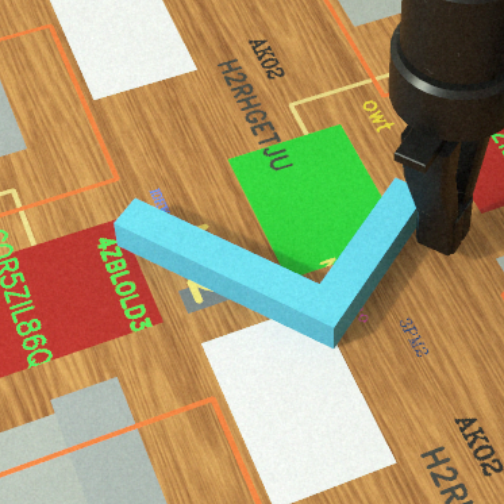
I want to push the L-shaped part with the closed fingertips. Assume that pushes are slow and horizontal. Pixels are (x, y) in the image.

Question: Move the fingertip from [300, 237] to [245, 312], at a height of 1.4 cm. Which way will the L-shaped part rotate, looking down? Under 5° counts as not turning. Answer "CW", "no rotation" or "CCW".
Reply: no rotation
